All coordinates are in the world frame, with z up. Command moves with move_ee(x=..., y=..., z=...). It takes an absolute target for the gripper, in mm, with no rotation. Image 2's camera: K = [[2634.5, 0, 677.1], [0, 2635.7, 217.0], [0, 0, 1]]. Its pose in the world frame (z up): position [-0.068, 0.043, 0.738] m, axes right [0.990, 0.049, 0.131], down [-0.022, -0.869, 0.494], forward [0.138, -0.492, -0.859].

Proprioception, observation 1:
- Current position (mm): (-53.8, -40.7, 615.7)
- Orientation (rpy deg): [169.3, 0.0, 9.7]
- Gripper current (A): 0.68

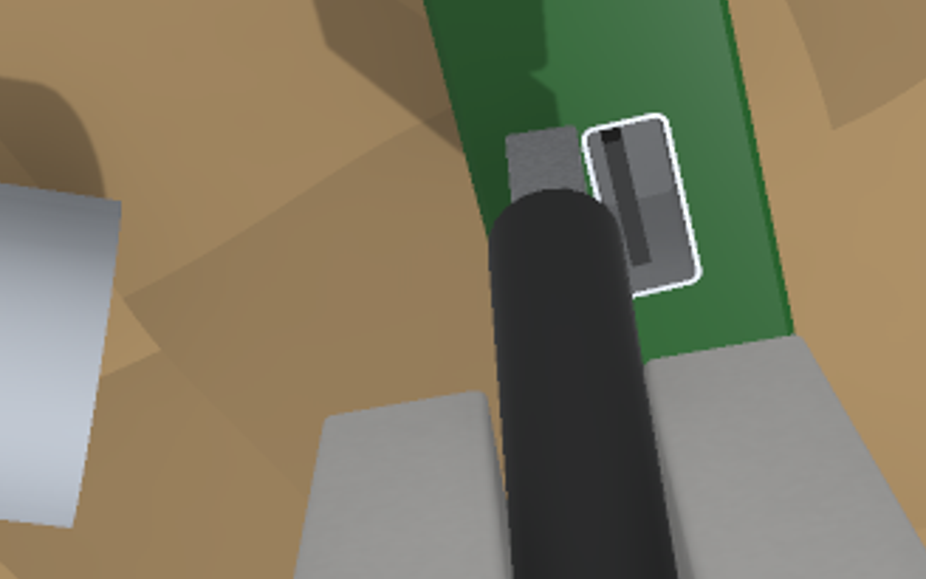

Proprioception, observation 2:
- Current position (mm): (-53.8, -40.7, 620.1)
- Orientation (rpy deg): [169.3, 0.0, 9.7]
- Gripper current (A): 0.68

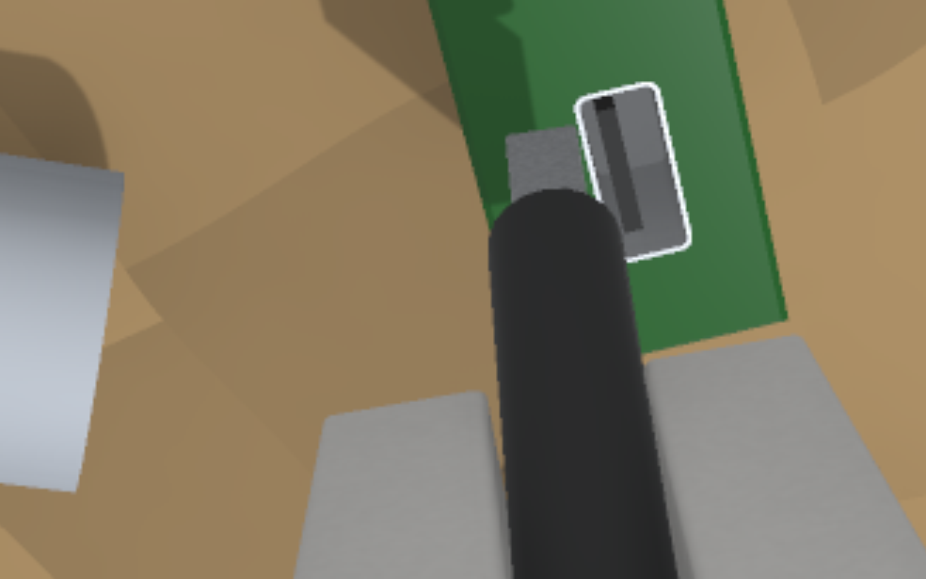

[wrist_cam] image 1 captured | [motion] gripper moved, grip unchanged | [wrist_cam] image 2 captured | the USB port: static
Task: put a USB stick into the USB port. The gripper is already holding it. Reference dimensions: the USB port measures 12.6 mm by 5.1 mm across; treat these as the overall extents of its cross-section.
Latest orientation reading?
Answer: [169.3, 0.0, 9.7]
